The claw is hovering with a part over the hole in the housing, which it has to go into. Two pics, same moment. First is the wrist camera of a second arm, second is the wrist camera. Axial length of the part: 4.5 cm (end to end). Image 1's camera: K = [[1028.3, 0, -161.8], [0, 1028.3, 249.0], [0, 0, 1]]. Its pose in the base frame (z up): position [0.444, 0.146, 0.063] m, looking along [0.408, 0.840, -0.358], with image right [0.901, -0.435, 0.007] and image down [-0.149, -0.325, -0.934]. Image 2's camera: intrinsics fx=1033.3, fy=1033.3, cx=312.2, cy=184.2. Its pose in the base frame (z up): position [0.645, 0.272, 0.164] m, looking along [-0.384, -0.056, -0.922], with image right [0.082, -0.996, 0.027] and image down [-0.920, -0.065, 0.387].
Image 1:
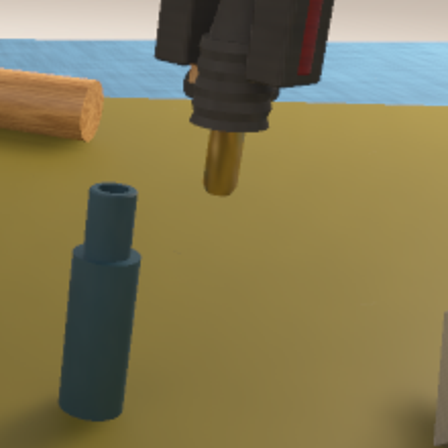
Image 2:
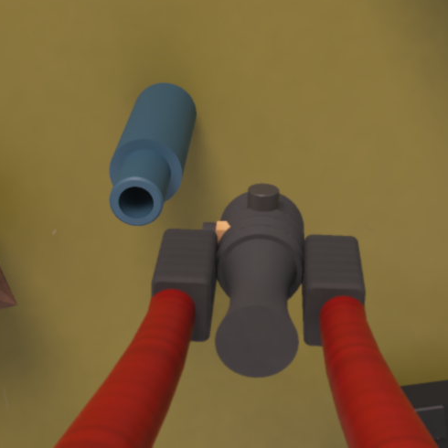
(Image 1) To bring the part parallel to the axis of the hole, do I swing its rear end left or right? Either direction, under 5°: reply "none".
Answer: none
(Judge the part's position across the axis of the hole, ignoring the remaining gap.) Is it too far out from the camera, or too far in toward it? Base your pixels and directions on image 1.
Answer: Too far in toward the camera, 11.9 mm.
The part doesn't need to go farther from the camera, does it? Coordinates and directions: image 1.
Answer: Yes, it does.
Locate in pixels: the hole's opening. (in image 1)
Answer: (113, 188)
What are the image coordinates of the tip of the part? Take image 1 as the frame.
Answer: (218, 192)
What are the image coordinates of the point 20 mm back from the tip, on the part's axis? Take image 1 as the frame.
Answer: (235, 78)
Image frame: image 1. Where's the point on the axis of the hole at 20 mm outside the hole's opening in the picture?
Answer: (124, 85)
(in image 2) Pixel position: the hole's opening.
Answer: (136, 202)
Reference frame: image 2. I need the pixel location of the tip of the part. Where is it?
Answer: (263, 196)
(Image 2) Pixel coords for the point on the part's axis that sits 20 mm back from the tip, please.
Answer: (260, 250)
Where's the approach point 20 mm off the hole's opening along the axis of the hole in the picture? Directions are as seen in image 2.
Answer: (118, 256)
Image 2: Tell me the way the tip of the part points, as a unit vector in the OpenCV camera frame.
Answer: [-0.03, -0.39, 0.92]
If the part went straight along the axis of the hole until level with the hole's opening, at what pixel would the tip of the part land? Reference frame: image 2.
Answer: (263, 184)
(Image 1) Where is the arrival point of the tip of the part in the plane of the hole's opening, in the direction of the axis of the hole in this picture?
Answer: (214, 218)
